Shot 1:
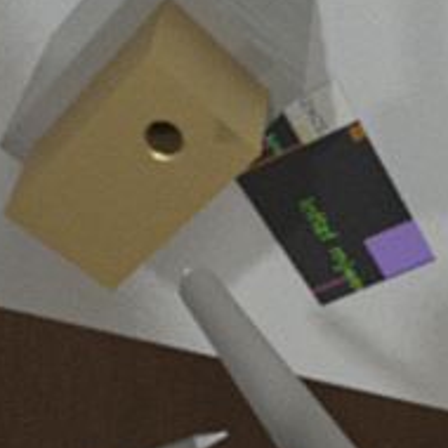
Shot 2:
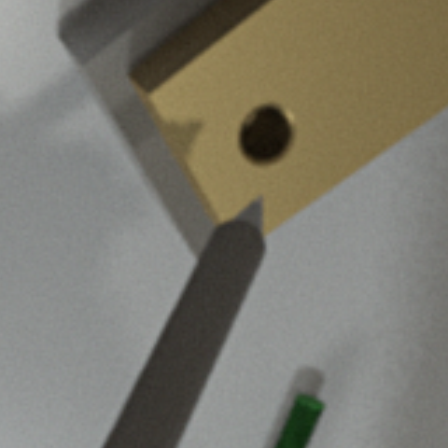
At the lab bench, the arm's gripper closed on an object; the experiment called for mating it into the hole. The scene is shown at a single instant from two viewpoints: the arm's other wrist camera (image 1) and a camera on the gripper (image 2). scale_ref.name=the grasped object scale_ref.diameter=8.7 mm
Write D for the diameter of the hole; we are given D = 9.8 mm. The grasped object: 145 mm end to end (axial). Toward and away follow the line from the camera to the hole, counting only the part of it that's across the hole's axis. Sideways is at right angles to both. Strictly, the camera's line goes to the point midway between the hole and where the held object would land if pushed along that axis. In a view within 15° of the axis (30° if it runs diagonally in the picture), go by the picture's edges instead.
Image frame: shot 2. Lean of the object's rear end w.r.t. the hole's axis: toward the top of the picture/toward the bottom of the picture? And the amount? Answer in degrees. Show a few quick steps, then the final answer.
Leading end at (260, 197)
50 mm back along its center line: (174, 377)
If it were straight, that would be at (345, 277)
The difference has a component of 114.0 px toward the bottom of the picture
At about 7.95 px/mm, that's 114.0 / 7.95 = 14.3 mm
Its rear end leans asin(14.3 / 50) = 17° that way, so its leading end points toward the top of the picture
Final answer: Down, 17°

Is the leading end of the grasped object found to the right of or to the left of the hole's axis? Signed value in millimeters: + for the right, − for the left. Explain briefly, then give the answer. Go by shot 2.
Leading end at (260, 197), hole at (267, 135)
Gap along the axis ≈ 59.5 mm
Pushed straight in, it lands at (197, 137)
Its miss has a component of 69.7 px to the left
Scale that way ≈ 5.07 px/mm
Offset = 69.7 / 5.07 = 13.7 mm
Final answer: -13.7

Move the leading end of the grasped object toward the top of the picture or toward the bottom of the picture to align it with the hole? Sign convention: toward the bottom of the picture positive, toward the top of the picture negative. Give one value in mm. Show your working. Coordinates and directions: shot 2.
Leading end at (260, 197), hole at (267, 135)
Gap along the axis ≈ 59.5 mm
Pushed straight in, it lands at (197, 137)
Its miss has a component of 2.8 px toward the bottom of the picture
Scale that way ≈ 5.66 px/mm
Offset = 2.8 / 5.66 = 0.5 mm
Final answer: -0.5

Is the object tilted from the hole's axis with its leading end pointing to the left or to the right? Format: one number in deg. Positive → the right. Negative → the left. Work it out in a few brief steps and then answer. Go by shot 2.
Leading end at (260, 197)
50 mm back along its center line: (174, 377)
If it were straight, that would be at (345, 277)
The difference has a component of 145.7 px to the left
At about 7.72 px/mm, that's 145.7 / 7.72 = 18.9 mm
Its rear end leans asin(18.9 / 50) = 22° that way, so its leading end points to the right
Final answer: +22

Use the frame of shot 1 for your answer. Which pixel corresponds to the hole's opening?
(163, 140)

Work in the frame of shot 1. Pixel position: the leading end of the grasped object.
(186, 270)

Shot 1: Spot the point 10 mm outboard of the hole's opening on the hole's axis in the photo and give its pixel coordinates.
(158, 160)

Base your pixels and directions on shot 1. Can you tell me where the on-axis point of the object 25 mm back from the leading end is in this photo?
(209, 302)

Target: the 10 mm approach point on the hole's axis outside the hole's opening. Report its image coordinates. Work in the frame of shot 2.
(278, 143)

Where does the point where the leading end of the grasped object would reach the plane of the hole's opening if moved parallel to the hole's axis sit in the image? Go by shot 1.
(215, 133)

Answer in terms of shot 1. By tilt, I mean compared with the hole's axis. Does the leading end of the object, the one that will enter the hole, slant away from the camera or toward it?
away

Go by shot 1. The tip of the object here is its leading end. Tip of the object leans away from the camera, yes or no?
Yes
